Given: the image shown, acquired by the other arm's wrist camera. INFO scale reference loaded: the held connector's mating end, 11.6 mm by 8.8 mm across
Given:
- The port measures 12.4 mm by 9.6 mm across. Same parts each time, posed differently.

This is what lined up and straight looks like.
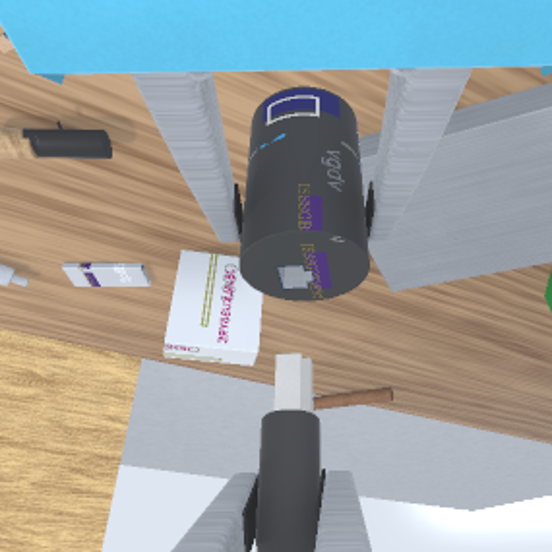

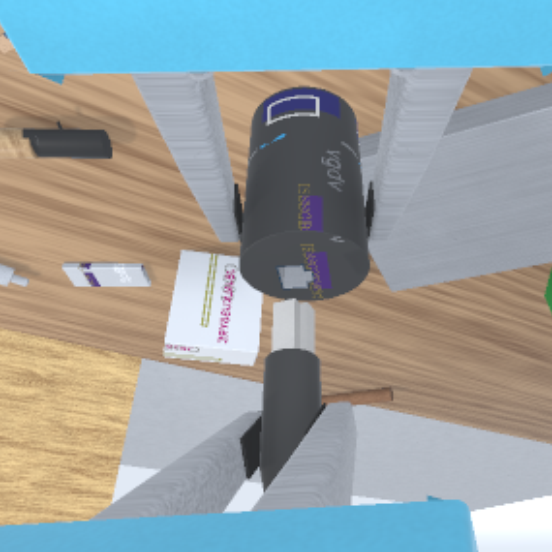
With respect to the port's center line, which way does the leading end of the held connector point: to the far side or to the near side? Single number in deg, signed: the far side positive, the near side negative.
0
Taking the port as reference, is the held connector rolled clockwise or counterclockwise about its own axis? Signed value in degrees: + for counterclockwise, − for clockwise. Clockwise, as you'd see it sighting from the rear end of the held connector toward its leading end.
18
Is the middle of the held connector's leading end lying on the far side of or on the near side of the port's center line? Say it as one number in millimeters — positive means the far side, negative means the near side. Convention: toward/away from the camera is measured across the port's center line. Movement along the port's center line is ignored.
-2
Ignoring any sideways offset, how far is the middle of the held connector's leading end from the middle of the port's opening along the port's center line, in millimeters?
12 mm

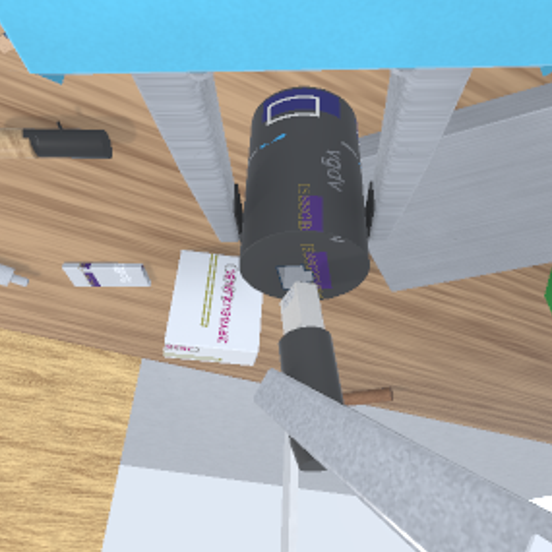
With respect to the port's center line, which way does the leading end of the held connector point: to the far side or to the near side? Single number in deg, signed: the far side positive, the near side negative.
1
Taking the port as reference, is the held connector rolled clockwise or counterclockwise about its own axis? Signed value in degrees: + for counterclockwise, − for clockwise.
-32
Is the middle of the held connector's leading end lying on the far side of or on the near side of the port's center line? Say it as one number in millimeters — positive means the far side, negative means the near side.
1
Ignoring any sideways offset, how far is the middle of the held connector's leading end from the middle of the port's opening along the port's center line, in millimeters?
5 mm

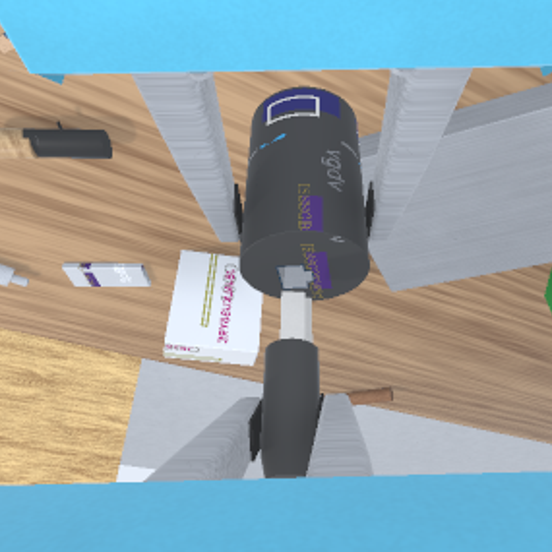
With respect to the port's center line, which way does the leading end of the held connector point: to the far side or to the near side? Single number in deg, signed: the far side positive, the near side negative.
0
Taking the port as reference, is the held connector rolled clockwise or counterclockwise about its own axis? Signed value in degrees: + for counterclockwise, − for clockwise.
-9
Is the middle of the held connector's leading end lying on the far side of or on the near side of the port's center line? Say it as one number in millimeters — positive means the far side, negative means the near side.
0
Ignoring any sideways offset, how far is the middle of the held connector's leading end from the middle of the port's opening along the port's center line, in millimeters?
8 mm
